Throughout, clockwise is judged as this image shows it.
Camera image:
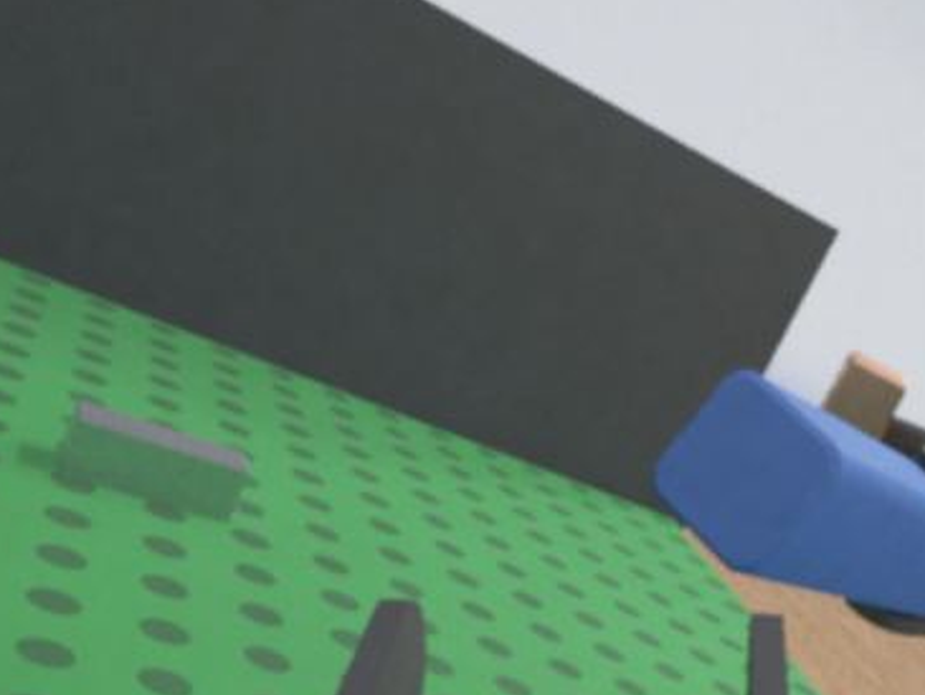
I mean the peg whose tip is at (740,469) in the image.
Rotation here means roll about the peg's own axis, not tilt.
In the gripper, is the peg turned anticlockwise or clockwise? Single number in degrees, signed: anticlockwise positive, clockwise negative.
-10
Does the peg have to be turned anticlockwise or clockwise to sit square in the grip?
anticlockwise
